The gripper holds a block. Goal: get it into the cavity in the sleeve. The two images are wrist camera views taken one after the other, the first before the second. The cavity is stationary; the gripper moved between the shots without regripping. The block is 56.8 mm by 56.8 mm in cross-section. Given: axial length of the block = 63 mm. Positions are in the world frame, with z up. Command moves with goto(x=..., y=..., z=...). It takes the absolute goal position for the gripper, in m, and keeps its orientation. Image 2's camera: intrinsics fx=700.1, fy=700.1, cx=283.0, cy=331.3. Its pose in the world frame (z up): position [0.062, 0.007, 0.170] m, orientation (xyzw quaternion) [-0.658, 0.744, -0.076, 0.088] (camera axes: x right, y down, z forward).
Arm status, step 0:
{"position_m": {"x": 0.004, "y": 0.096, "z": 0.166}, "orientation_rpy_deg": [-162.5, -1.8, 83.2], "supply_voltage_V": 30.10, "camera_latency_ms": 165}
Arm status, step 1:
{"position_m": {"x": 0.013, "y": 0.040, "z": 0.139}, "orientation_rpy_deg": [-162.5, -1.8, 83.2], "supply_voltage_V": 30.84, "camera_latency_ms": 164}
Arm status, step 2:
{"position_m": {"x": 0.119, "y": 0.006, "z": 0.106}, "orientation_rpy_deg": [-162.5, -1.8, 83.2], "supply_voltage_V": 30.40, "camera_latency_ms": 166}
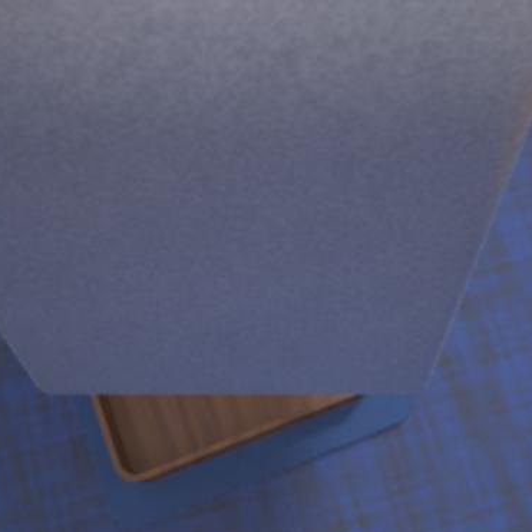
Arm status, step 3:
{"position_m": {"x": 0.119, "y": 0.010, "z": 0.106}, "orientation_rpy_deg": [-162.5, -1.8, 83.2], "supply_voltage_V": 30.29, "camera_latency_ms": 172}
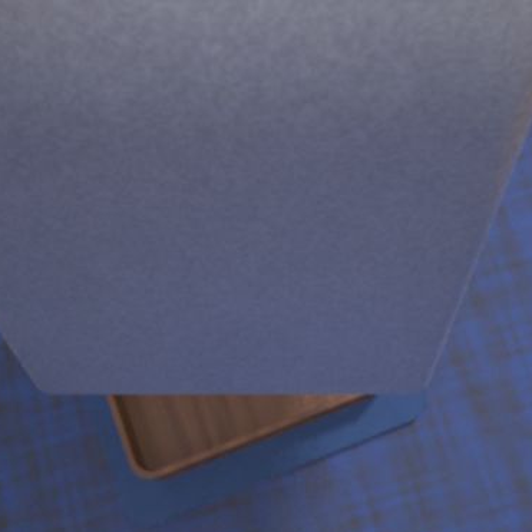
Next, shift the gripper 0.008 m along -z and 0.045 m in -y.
goto(x=0.119, y=-0.035, z=0.098)

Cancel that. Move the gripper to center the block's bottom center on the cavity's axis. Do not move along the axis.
goto(x=0.121, y=0.018, z=0.106)

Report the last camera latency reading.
172 ms
